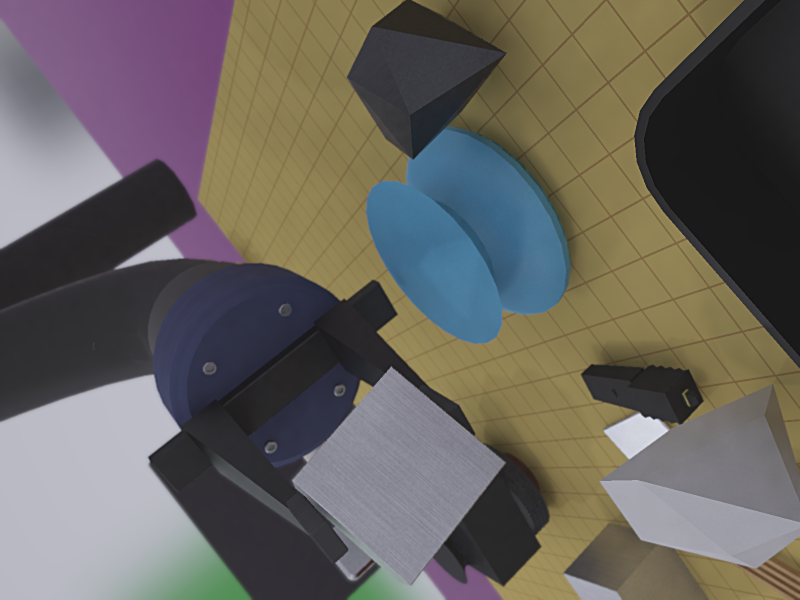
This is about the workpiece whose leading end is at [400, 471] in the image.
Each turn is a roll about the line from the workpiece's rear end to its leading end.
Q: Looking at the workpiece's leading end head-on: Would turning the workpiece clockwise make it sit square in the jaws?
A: Yes
